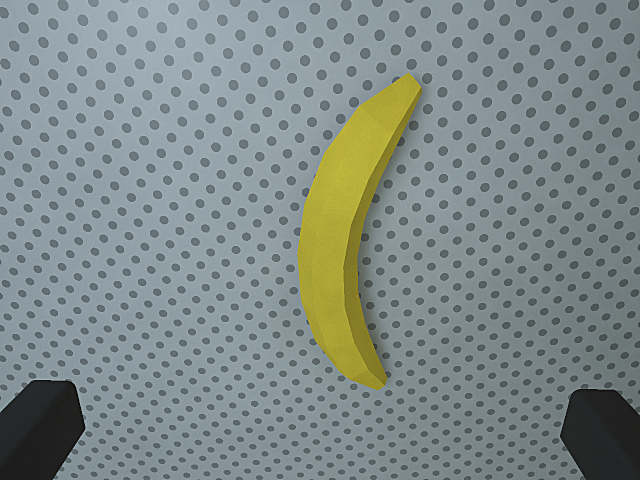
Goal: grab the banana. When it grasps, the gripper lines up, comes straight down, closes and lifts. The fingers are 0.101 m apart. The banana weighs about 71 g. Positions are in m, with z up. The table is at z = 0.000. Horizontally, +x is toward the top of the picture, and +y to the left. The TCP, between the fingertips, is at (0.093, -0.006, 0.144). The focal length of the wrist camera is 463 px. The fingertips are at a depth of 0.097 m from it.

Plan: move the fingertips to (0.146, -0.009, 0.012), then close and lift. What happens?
It slips out of the fingers as they lift.

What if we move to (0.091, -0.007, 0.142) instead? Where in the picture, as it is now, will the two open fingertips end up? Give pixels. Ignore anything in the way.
(91, 408) and (563, 416)

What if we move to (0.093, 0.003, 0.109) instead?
(108, 318) and (470, 323)

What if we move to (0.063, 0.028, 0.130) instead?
(1, 457) and (385, 464)

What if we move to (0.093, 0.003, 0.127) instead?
(76, 357) and (491, 364)
